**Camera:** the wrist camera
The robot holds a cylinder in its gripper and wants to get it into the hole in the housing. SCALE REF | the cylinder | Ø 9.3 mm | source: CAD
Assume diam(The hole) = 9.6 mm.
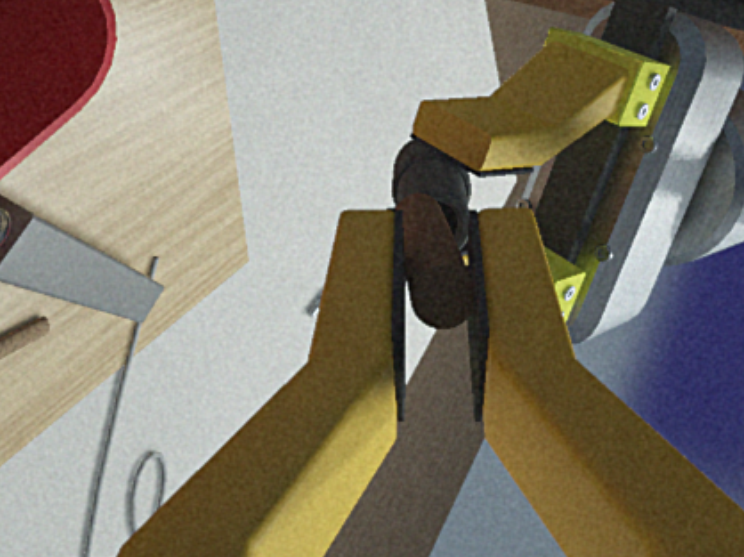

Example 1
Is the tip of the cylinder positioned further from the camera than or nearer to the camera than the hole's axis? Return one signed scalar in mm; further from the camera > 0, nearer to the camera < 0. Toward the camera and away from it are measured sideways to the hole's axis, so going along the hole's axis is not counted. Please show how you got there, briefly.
Tip at (418, 216), hole at (433, 225)
Gap along the axis ≈ 1.1 mm
Pushed straight in, it lands at (418, 214)
Its miss has a component of 11.7 px nearer to the camera
Scale that way ≈ 4.76 px/mm
Offset = 11.7 / 4.76 = 2.5 mm
=> -2.5
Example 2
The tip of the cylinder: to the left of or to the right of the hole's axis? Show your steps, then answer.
Tip at (418, 216), hole at (433, 225)
Gap along the axis ≈ 1.1 mm
Pushed straight in, it lands at (418, 214)
Its miss has a component of 14.6 px to the left
Scale that way ≈ 5.11 px/mm
Offset = 14.6 / 5.11 = 2.9 mm
=> Left
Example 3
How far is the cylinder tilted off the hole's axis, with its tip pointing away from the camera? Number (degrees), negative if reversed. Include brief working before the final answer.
If it were straight, the cylinder would be seen about 23° from end-on
It's seen about 17° from end-on
Its tail end leans 23 - 17 = 6° nearer to the camera, so its tip points further from the camera
=> 6
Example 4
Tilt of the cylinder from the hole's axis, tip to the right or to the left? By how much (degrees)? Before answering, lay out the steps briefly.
Tip at (418, 216)
30 mm back along its center line: (435, 271)
If it were straight, that would be at (418, 294)
The difference has a component of 17.7 px to the right
At about 6.59 px/mm, that's 17.7 / 6.59 = 2.7 mm
Its tail end leans asin(2.7 / 30) = 5° that way, so its tip points to the left
=> 5 degrees left
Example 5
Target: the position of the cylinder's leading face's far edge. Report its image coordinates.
(419, 239)
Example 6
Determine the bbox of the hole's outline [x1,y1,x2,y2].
[408, 202, 457, 248]
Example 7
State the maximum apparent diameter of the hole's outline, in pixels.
49
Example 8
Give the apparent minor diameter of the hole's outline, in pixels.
45
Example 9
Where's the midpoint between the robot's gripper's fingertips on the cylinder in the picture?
(435, 256)
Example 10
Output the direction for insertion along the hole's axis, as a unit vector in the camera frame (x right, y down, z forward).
[0.01, -0.24, 0.97]
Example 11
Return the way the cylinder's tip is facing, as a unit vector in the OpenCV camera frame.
[-0.07, -0.11, 0.99]
